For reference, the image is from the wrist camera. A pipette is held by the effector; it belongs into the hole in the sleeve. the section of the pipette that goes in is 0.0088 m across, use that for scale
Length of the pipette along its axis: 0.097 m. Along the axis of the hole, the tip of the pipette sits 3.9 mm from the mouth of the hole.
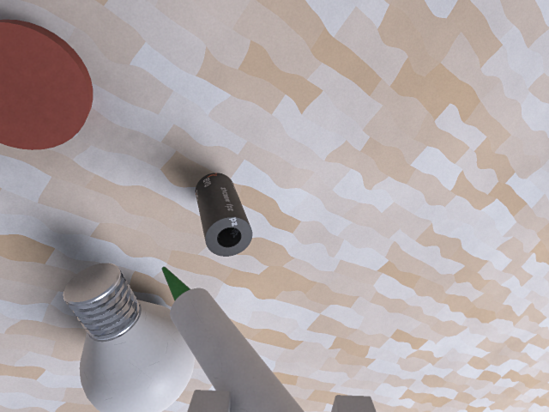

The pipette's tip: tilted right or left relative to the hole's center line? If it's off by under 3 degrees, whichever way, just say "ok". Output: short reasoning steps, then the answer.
Tip at (163, 268)
50 mm back along its center line: (223, 352)
If it were straight, that would be at (168, 376)
The difference has a component of 58.2 px right
At about 3.39 px/mm, that's 58.2 / 3.39 = 17.2 mm
Its rear end leans asin(17.2 / 50) = 20° that way, so its tip points left
So: Left

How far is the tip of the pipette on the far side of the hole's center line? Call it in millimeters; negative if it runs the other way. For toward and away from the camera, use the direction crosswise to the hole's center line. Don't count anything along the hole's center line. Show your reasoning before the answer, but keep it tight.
Tip at (163, 268), hole at (229, 237)
Gap along the axis ≈ 3.9 mm
Pushed straight in, it lands at (163, 262)
Its miss has a component of 12.3 px farther from the camera
Scale that way ≈ 1.88 px/mm
Offset = 12.3 / 1.88 = 6.5 mm
So: 6.5

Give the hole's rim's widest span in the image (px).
25 px

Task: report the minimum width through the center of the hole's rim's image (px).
20 px

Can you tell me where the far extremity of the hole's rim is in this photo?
(230, 247)

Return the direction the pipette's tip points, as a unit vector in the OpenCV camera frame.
[-0.59, -0.41, 0.70]

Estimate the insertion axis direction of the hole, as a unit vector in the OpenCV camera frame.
[-0.27, -0.51, 0.82]

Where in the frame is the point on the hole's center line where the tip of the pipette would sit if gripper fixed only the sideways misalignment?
(230, 242)

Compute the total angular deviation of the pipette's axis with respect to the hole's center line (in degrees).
20 degrees
